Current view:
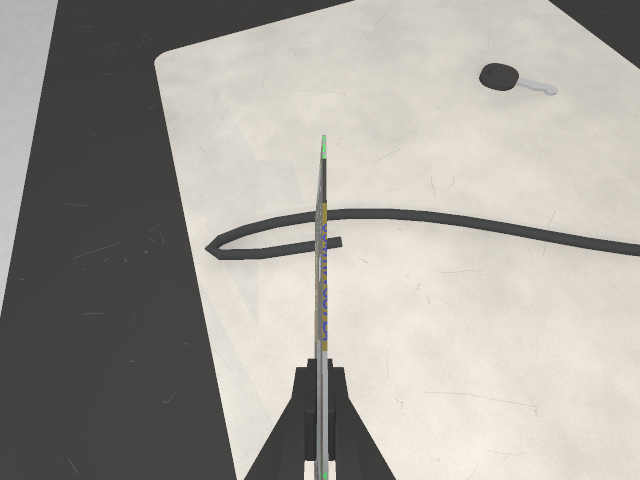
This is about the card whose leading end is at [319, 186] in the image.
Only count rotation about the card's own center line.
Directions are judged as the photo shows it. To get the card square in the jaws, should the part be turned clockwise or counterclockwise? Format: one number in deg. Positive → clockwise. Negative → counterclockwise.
-2

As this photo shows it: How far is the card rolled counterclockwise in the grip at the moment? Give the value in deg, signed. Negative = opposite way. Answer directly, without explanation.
-2

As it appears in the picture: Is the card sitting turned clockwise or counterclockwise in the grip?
Clockwise

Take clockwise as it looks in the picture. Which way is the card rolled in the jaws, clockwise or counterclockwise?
Clockwise
